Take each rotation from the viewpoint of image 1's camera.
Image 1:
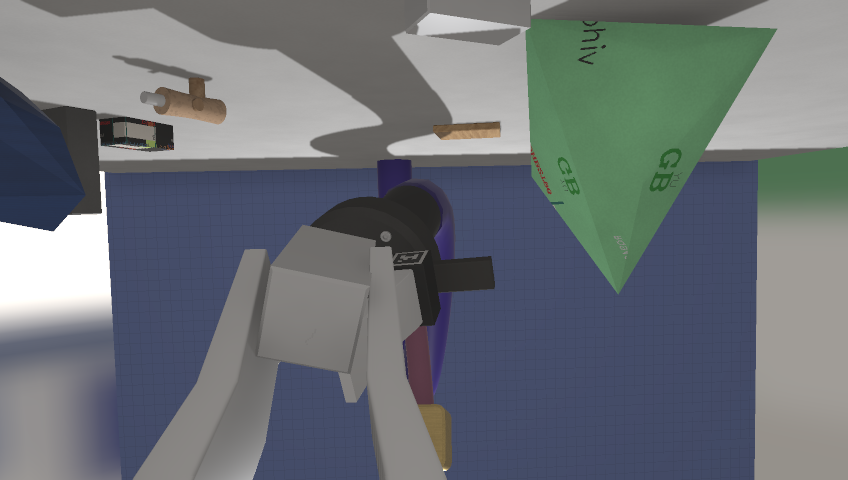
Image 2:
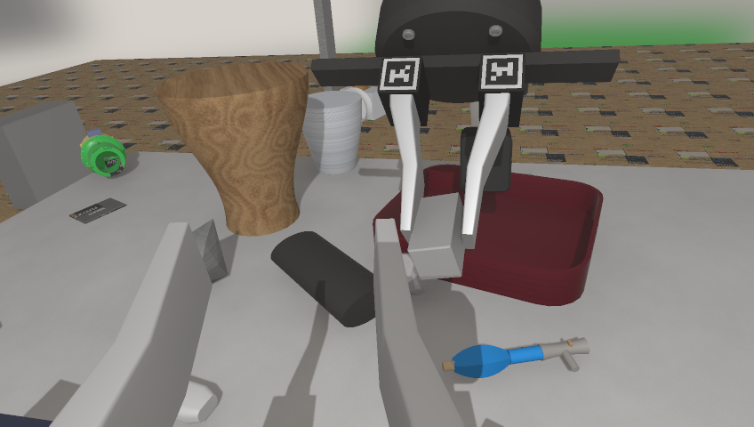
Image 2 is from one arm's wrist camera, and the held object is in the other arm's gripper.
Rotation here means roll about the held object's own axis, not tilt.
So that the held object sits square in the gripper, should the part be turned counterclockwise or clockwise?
Counterclockwise
